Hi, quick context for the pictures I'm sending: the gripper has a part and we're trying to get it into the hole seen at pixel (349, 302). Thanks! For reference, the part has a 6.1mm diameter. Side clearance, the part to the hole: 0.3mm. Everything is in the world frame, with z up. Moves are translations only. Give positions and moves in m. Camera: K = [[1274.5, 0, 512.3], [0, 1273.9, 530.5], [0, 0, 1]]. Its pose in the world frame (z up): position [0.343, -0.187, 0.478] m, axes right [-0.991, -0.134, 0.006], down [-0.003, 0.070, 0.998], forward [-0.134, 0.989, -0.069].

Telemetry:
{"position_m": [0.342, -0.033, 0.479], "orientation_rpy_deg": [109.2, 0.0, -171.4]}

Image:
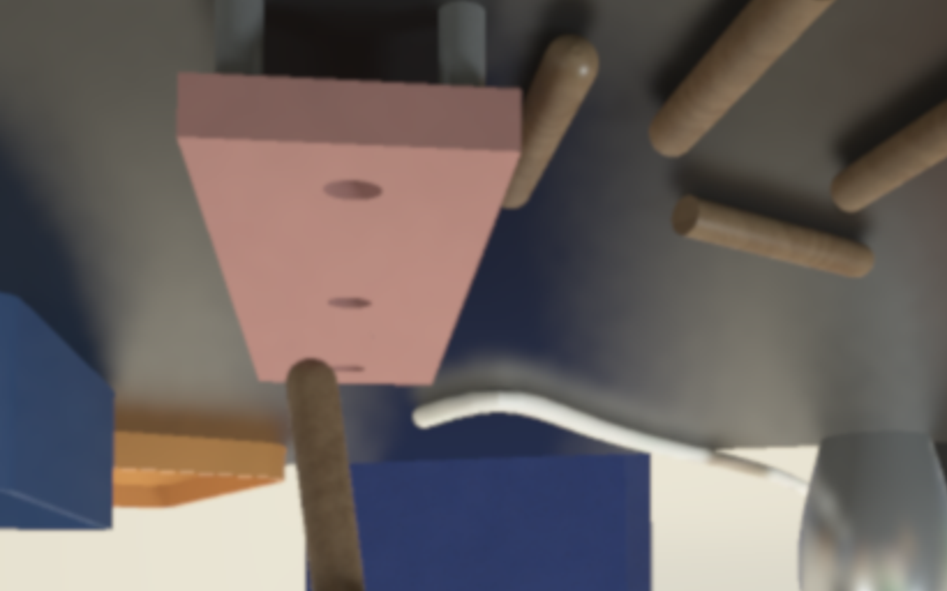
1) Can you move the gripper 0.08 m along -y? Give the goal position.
[0.342, -0.113, 0.479]
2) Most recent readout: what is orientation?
[109.2, 0.0, -171.4]
